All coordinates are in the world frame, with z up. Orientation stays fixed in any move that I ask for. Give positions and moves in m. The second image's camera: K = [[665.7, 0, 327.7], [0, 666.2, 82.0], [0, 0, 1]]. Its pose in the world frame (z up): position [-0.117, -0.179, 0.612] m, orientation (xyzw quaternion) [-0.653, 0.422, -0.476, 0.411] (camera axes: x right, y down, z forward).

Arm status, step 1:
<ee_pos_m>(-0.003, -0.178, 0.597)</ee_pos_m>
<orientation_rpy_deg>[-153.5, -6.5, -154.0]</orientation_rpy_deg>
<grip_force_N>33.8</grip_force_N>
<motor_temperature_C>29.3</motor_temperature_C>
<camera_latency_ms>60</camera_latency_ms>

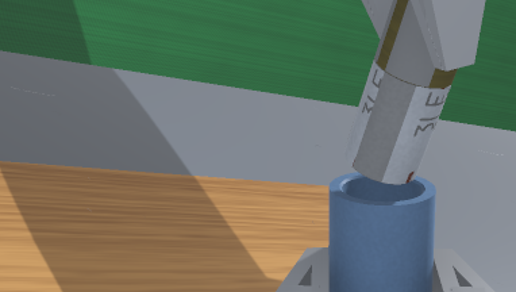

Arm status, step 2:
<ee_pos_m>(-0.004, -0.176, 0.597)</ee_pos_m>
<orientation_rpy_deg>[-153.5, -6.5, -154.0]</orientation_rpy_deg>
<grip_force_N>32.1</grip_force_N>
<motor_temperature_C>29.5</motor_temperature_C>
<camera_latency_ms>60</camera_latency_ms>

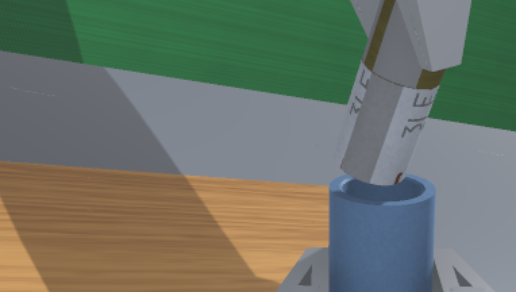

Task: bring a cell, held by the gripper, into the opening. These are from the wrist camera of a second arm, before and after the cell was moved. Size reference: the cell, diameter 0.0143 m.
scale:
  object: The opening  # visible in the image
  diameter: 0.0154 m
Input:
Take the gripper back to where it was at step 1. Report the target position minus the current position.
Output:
(0.001, -0.002, 0.000)

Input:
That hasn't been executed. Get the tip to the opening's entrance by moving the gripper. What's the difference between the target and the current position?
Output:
(0.001, -0.004, -0.004)

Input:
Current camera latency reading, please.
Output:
60 ms
